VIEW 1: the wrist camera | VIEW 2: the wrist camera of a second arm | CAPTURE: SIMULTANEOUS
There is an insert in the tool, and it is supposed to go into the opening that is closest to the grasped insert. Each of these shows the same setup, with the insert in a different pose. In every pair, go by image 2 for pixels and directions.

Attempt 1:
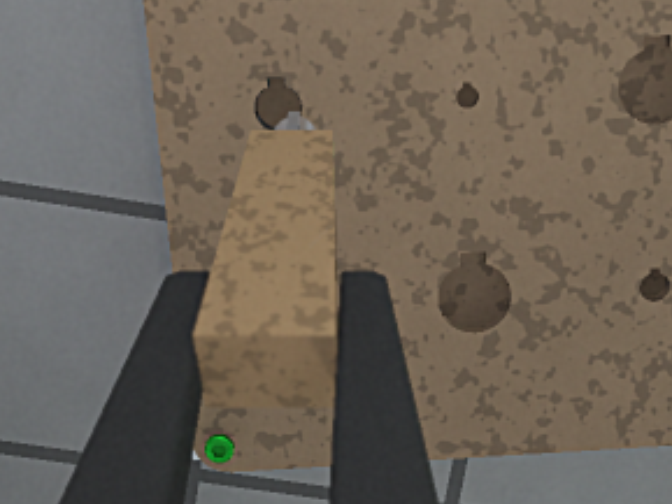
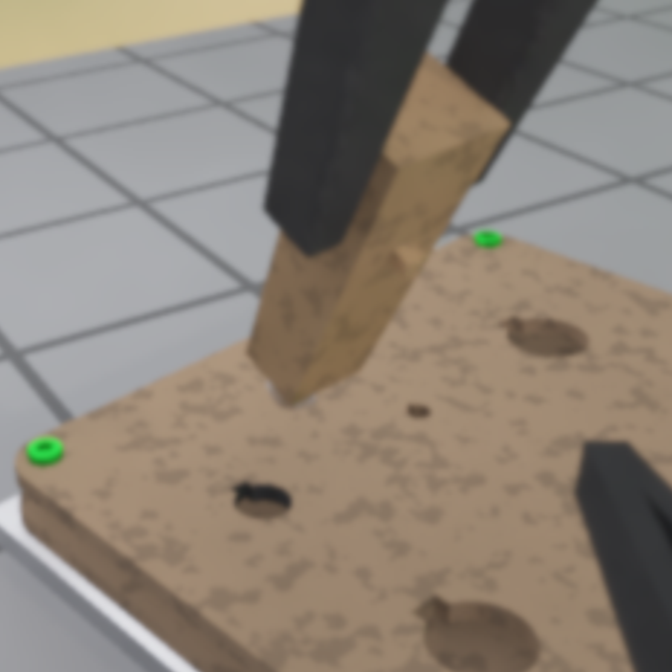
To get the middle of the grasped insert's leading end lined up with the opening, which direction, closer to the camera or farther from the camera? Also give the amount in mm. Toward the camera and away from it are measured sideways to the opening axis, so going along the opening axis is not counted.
1.7 mm closer
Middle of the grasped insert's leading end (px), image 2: (288, 394)
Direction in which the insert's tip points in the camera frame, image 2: [-0.19, 0.72, 0.67]

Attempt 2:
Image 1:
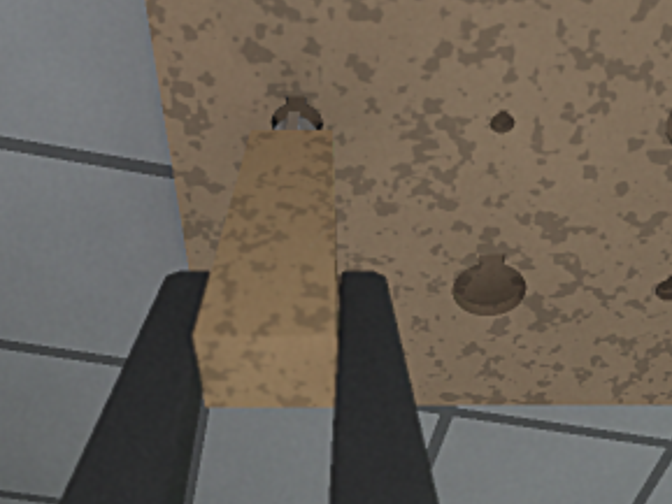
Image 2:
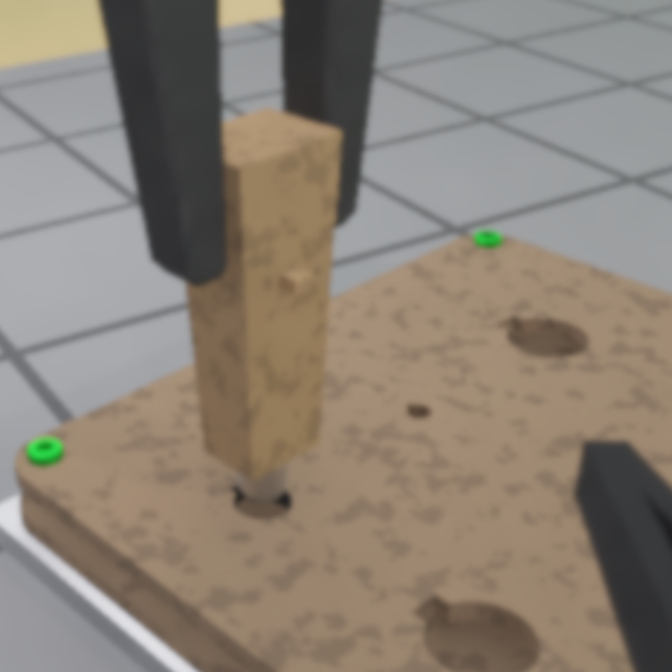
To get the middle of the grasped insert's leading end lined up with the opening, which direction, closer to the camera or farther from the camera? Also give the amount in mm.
0.0 mm
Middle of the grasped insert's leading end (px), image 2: (262, 492)
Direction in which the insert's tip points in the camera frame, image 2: [0.05, 0.93, 0.35]

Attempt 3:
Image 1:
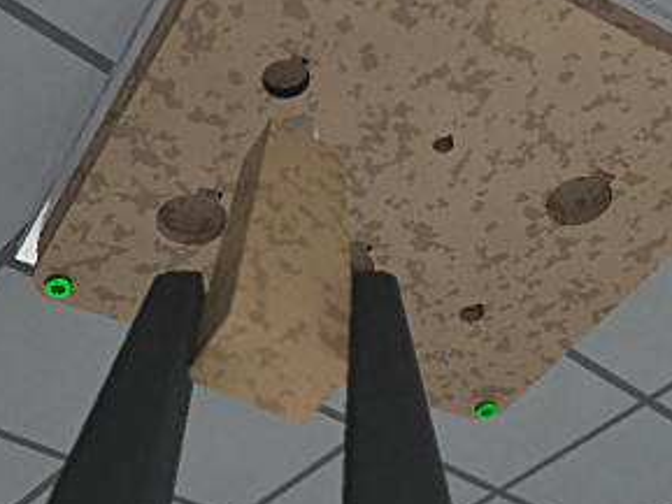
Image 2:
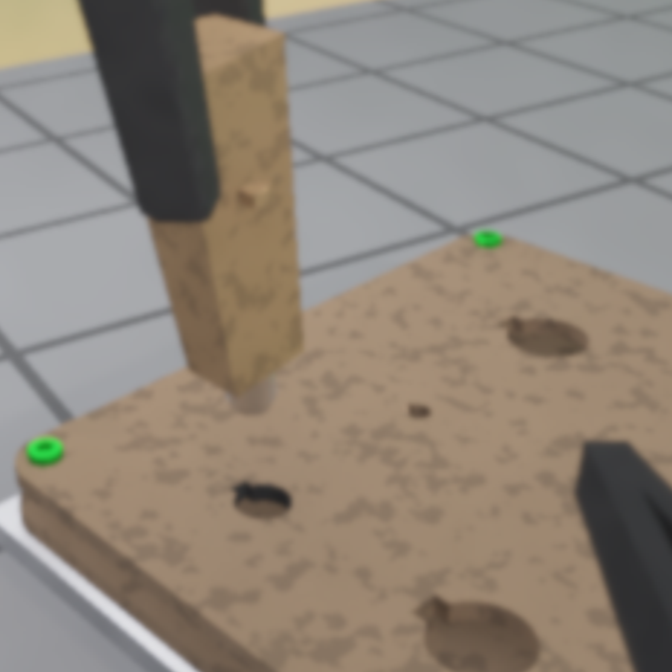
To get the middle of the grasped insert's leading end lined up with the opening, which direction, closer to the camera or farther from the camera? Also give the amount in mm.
1.1 mm closer
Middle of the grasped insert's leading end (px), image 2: (253, 403)
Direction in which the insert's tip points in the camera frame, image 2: [0.17, 0.88, 0.44]

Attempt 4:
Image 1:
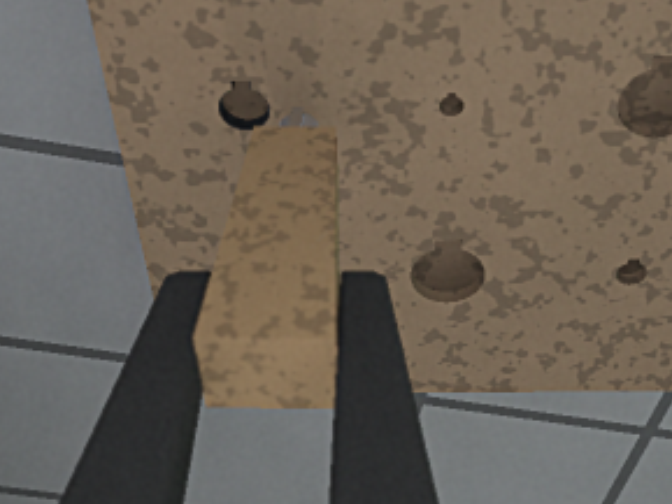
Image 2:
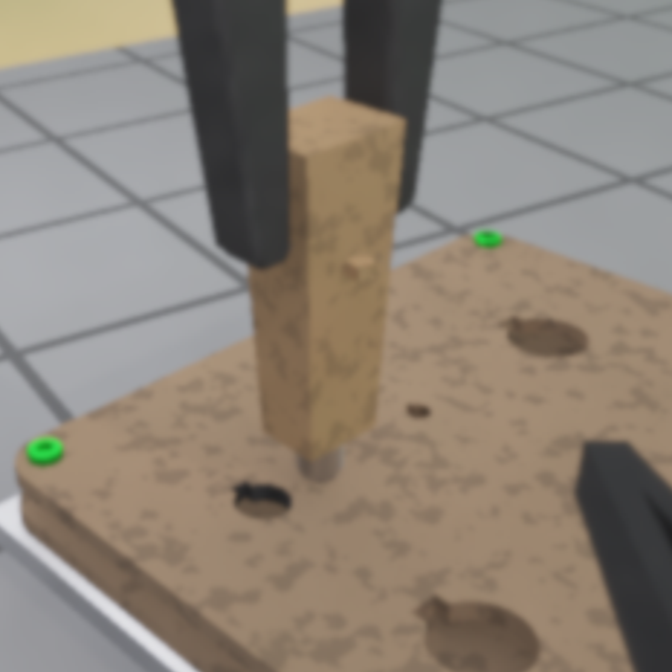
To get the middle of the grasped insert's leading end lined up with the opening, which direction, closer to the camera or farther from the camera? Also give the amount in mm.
4.9 mm closer
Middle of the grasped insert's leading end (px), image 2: (318, 472)
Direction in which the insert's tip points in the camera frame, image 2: [0.05, 0.93, 0.37]

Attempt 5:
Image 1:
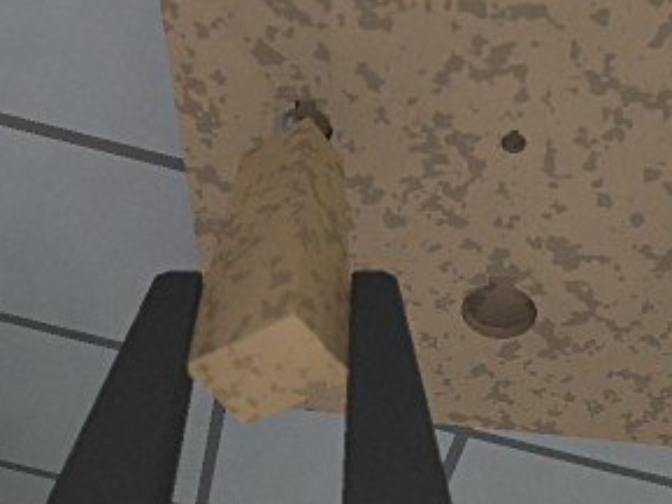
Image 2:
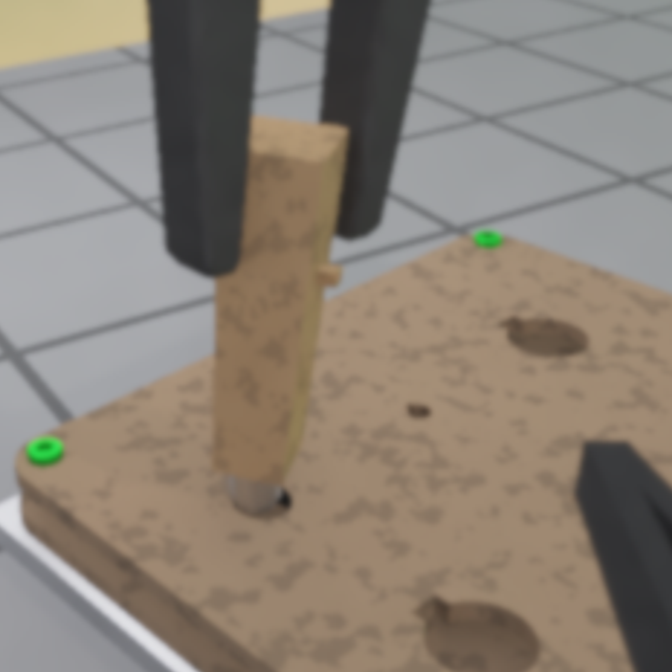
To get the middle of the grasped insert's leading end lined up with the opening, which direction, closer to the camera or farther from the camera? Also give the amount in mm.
1.0 mm farther
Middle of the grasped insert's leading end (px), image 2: (254, 502)
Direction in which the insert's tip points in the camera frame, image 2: [-0.05, 0.96, 0.28]
